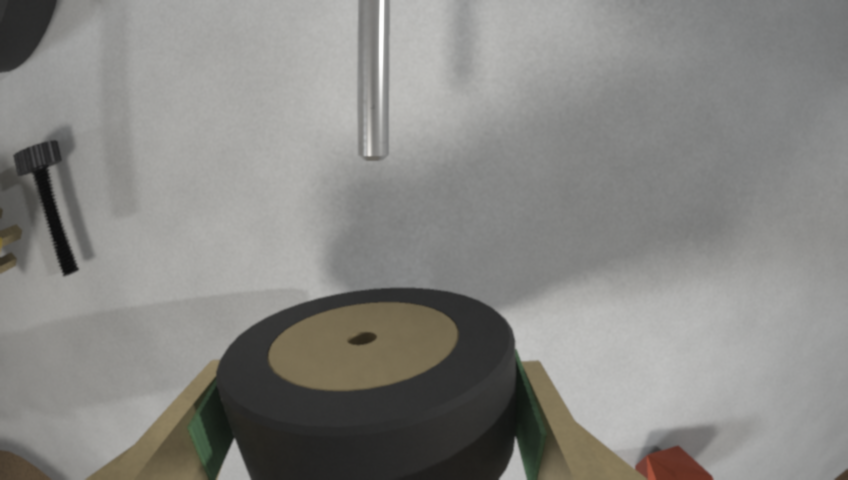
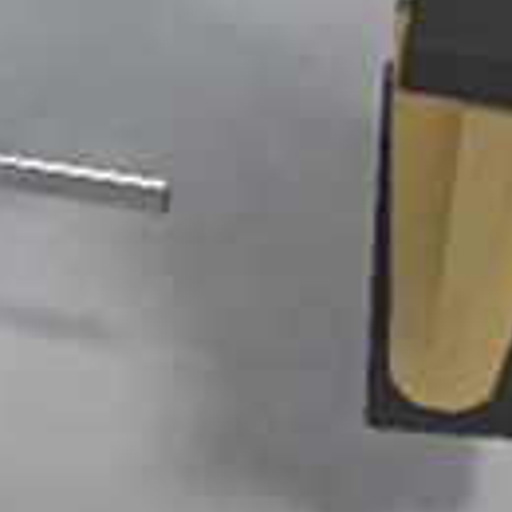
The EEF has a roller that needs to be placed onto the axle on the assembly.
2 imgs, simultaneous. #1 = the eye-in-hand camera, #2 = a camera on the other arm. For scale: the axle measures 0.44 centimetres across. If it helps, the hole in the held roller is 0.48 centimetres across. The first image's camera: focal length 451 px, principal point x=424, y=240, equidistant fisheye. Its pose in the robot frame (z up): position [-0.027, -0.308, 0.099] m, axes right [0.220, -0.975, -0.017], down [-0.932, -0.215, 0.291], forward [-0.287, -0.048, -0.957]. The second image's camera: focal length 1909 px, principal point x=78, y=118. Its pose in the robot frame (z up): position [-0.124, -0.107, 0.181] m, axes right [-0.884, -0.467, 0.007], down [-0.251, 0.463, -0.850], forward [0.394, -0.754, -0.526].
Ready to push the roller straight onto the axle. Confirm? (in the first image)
No. Tilt the roller's back end 6° left and 4° to the far side, pivoting on its leading end. Shift the roller 2.5 mm right. Then guide it straight on.

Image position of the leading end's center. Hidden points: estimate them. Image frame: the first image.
x=361, y=338

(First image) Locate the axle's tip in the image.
x=373, y=159

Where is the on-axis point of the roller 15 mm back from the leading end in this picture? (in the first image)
x=374, y=414

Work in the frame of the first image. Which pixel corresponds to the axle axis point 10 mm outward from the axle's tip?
x=374, y=228

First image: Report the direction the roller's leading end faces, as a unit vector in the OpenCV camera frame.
[-0.09, -0.97, -0.24]

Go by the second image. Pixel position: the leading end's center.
x=375, y=242

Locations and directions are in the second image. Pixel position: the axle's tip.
x=169, y=200

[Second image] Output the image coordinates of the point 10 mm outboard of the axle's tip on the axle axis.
x=242, y=212

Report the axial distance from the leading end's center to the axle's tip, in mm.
28.0 mm

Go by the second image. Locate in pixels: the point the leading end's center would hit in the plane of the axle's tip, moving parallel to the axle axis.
x=165, y=208

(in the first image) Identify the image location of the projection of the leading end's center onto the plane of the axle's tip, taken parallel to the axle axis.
x=355, y=160
